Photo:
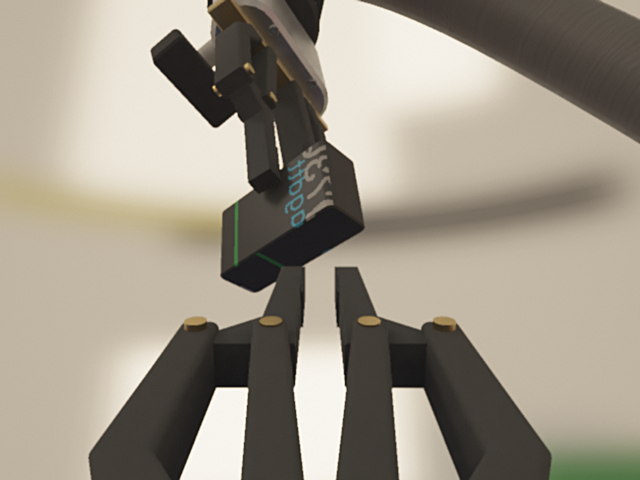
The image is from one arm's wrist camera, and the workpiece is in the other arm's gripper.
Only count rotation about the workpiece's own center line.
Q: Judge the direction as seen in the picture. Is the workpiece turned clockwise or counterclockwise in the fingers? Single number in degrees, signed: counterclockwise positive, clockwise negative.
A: 10
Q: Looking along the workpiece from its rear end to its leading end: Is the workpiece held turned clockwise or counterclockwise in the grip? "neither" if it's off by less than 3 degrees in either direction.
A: clockwise
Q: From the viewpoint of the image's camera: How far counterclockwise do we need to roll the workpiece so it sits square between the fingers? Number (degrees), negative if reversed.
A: -10
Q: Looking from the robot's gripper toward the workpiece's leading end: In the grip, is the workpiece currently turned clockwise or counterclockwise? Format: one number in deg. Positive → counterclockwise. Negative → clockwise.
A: -10
